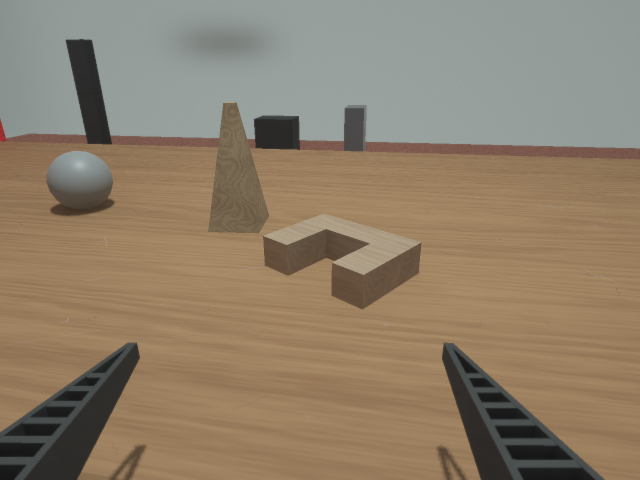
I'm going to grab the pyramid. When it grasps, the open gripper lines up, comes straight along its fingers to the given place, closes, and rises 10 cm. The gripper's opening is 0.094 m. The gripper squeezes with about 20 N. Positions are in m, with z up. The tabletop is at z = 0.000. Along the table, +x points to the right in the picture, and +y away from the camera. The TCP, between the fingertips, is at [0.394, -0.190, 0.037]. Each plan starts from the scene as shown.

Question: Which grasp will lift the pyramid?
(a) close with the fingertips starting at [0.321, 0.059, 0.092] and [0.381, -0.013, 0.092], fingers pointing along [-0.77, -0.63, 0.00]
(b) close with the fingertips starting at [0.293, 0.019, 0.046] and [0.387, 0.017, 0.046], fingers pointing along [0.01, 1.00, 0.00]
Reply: (b)
